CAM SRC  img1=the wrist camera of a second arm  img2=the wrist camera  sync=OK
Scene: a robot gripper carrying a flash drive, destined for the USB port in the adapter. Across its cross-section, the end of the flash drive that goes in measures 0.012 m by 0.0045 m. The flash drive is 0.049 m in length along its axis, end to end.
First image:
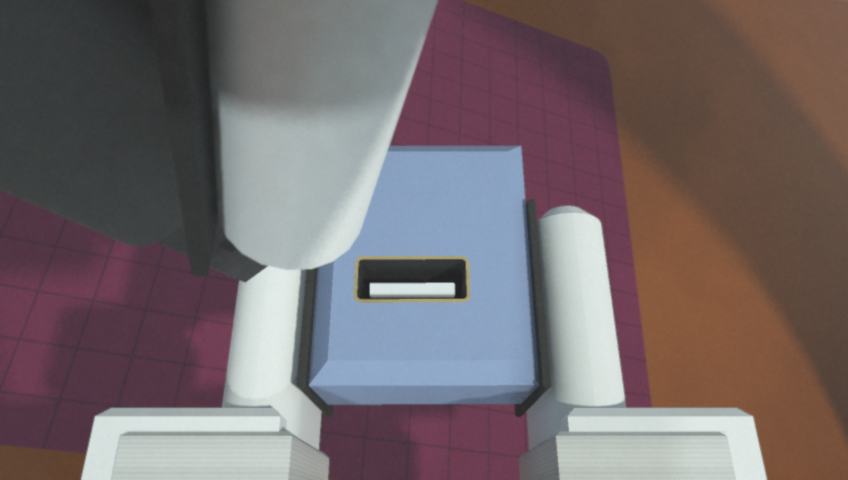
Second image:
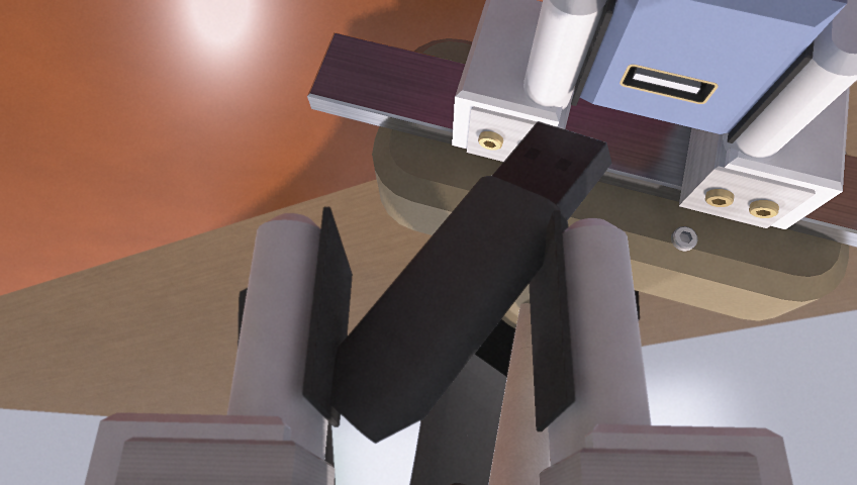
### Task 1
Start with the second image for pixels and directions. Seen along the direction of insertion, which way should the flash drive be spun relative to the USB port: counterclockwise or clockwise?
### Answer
It should be spun clockwise.
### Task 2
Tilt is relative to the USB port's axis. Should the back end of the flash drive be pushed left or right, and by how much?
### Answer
Right, 22°
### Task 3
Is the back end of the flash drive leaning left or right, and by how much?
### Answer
Left, 22°
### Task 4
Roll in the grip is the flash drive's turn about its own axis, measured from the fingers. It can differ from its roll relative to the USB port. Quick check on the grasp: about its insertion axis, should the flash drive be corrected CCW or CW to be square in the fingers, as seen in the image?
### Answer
CW
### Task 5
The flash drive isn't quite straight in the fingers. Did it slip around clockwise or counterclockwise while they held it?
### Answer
It slipped around counterclockwise, 29 degrees.
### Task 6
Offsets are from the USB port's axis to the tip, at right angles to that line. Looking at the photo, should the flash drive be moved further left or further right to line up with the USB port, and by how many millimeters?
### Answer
Further right, 11 mm
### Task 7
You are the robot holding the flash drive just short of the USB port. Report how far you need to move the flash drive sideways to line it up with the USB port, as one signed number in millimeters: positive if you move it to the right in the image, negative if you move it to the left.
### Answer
+11 mm
